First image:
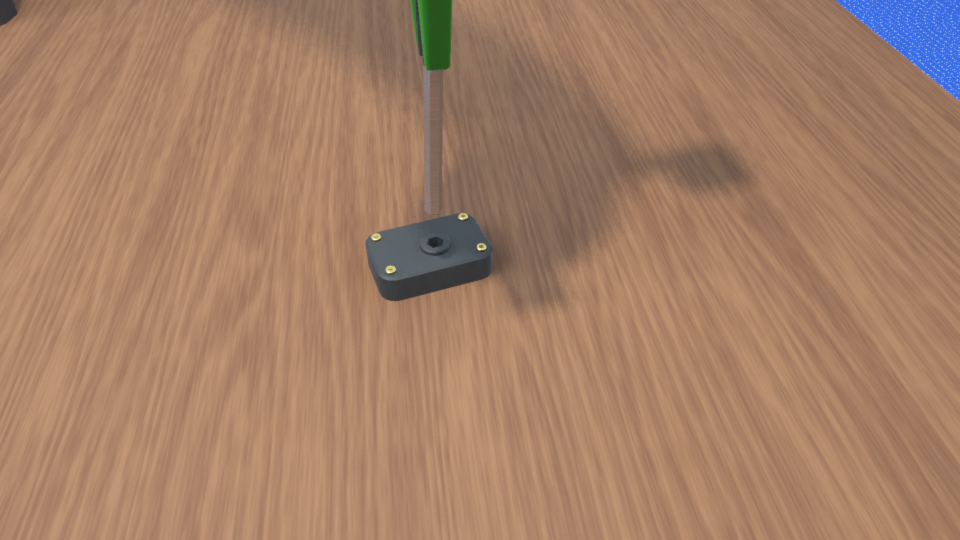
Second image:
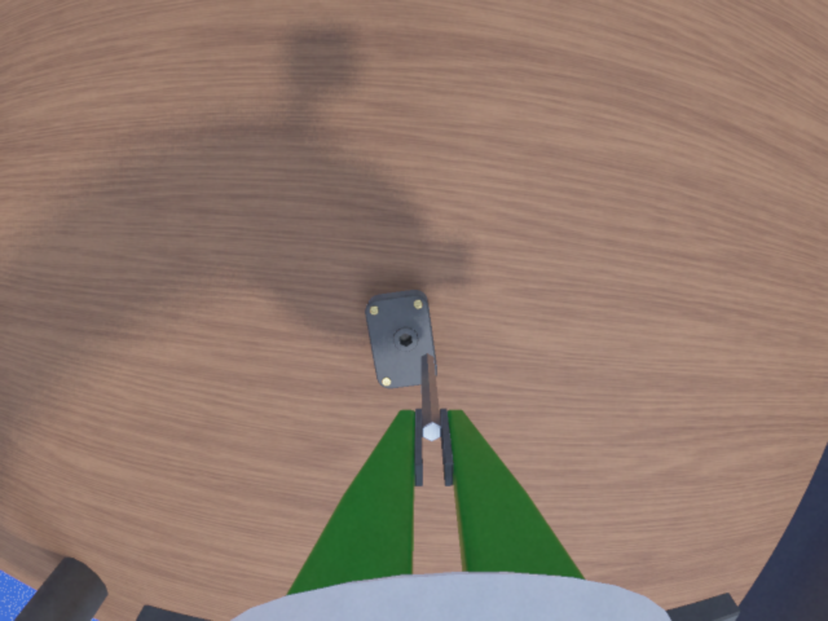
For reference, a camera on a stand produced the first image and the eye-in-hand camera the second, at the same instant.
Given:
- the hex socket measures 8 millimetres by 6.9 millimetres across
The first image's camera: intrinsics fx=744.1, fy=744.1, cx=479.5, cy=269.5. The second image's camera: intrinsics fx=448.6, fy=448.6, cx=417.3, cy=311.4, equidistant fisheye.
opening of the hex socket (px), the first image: x=435, y=242
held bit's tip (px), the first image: x=433, y=210
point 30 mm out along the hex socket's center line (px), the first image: x=432, y=186
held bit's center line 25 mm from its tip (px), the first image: x=433, y=158
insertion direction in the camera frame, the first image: [0.00, 0.75, 0.66]
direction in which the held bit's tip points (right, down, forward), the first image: [-0.04, 0.75, 0.66]
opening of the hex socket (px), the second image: x=405, y=340
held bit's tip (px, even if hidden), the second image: x=427, y=359
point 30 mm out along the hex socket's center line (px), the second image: x=404, y=359
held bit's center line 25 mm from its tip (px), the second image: x=428, y=377
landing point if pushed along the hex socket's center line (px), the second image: x=426, y=343
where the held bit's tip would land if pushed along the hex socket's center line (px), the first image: x=435, y=258

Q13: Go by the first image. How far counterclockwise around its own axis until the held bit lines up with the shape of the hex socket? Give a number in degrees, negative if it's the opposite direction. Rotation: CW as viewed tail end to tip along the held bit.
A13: 8

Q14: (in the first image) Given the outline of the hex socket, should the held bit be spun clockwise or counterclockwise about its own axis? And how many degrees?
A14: 8° counterclockwise

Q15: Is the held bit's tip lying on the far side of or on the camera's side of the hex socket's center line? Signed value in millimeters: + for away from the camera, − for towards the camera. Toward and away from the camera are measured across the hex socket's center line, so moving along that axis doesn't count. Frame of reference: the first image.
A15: -11.2

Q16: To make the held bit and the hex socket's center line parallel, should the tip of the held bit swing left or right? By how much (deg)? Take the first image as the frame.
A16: 2° right

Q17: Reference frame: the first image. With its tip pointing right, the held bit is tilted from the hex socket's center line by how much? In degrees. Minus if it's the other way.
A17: -2

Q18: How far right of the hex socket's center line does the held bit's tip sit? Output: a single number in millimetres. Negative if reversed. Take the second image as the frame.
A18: 11.1

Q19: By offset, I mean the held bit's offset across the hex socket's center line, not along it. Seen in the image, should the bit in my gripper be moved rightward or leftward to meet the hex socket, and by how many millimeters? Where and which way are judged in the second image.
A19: Leftward, 11.1 mm
